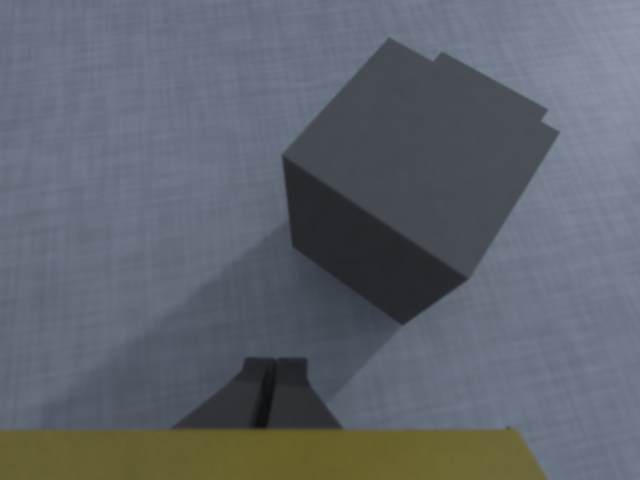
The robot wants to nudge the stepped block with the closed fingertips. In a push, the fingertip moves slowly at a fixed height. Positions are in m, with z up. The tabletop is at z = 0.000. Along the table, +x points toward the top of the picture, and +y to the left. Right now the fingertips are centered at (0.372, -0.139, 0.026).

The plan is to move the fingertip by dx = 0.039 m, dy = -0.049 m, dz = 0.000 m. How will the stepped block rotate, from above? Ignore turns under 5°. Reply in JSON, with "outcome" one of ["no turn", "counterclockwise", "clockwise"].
{"outcome": "counterclockwise"}
